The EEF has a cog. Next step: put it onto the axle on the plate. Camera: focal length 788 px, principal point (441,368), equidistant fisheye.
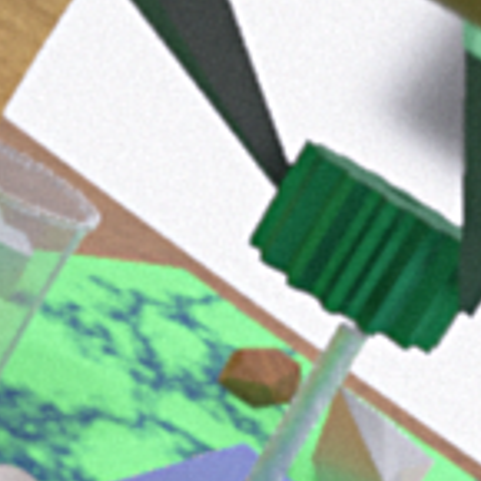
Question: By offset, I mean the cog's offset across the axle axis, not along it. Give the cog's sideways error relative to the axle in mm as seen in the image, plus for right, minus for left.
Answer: -5.9 mm
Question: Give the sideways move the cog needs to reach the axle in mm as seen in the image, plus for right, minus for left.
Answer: +5.9 mm
